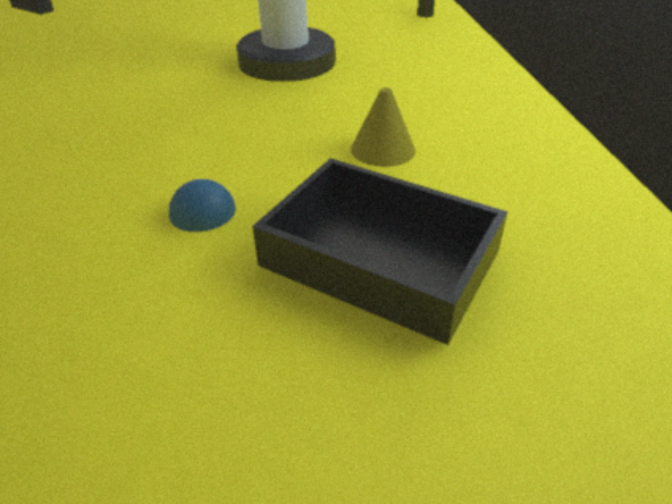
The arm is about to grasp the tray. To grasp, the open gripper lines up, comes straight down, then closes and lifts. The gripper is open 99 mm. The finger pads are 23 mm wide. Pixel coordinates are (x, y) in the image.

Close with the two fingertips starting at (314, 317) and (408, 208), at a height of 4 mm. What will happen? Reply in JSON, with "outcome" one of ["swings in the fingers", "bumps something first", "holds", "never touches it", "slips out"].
{"outcome": "holds"}
